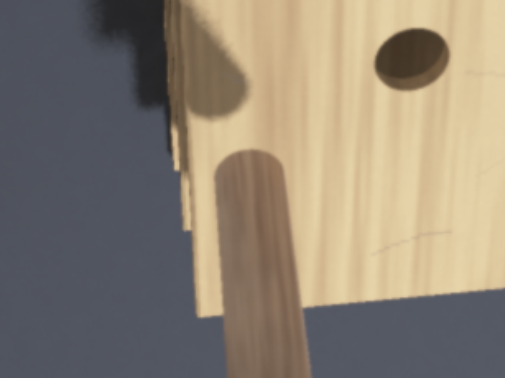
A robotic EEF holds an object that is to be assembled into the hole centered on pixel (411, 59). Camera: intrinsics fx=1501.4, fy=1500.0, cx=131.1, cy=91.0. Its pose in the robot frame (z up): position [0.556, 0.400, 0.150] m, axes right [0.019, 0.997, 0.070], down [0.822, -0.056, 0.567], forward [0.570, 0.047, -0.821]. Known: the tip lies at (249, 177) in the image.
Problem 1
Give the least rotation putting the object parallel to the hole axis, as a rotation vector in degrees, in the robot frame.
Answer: [-4, -1, 0]

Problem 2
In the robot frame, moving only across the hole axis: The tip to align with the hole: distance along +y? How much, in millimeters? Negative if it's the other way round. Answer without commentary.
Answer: +16.9

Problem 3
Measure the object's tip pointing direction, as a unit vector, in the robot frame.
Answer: [-0.01, 0.07, -1.00]

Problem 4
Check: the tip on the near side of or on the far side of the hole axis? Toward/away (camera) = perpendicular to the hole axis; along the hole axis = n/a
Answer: far side

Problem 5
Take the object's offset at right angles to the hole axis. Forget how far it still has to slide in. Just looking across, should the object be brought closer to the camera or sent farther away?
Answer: closer

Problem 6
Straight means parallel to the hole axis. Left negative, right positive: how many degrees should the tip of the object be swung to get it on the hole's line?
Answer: -4°

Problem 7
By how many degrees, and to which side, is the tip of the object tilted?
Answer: 4° to the right

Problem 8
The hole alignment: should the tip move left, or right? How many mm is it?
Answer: right, 18.3 mm

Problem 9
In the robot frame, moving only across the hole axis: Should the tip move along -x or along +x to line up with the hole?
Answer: -x

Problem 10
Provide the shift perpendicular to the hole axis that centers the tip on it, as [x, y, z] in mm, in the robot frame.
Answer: [-7.6, 16.9, 0.0]
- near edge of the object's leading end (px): (240, 150)
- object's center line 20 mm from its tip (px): (263, 323)
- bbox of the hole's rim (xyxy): [374, 27, 449, 91]
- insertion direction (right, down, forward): [-0.07, -0.57, 0.82]
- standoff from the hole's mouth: 7.5 mm
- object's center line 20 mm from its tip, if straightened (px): (281, 320)
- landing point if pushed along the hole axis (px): (239, 131)
